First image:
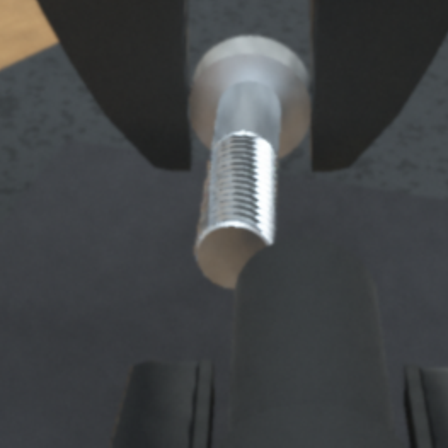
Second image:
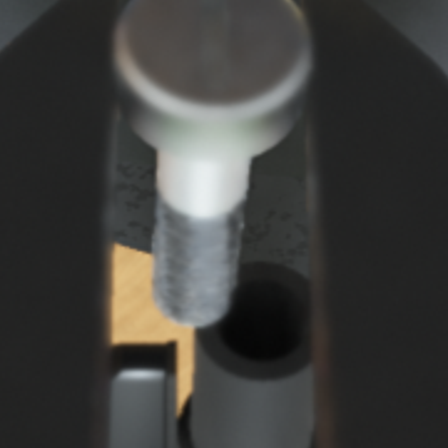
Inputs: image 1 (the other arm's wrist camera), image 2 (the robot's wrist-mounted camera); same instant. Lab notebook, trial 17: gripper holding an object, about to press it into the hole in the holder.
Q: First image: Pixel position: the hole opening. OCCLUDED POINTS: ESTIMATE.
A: (305, 298)

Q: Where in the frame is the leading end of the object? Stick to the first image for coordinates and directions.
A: (233, 257)

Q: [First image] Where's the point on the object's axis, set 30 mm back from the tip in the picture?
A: (248, 119)

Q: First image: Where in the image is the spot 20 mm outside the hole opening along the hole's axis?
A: (300, 190)

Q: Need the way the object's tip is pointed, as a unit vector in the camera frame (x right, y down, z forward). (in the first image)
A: [-0.13, 0.31, -0.94]

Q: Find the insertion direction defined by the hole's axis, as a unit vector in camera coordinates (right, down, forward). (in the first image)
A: [-0.11, 0.31, -0.95]

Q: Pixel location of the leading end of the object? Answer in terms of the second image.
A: (192, 292)

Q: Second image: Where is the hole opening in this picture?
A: (261, 320)

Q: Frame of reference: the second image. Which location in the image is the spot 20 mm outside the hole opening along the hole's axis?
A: (272, 209)

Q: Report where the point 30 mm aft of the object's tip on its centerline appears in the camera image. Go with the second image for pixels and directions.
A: (208, 104)

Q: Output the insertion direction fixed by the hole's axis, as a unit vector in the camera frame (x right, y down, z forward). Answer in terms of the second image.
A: [-0.04, 0.61, 0.79]

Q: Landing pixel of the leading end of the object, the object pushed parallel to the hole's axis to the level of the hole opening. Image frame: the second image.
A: (191, 323)

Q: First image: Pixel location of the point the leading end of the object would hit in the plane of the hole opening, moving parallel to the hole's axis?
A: (232, 293)

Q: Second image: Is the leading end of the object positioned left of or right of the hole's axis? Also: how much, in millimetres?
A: left, 6.8 mm

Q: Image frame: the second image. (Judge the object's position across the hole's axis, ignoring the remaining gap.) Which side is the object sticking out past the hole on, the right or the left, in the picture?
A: left

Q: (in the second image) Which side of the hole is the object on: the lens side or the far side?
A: the lens side

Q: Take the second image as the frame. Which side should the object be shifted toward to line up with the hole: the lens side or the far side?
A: the far side

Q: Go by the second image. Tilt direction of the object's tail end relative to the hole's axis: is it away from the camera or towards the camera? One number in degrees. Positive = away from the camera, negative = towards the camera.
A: 0.2

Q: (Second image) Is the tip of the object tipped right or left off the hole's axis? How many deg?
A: left, 1.7°

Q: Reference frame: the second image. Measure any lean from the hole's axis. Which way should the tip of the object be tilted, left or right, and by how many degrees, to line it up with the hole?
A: Right, 1.7 degrees
